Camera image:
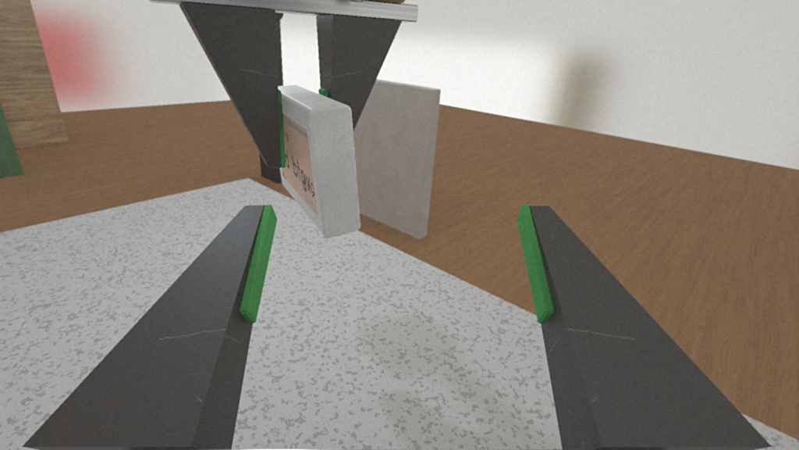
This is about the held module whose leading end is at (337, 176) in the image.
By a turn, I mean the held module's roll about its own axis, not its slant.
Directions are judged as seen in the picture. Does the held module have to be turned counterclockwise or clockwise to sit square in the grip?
clockwise
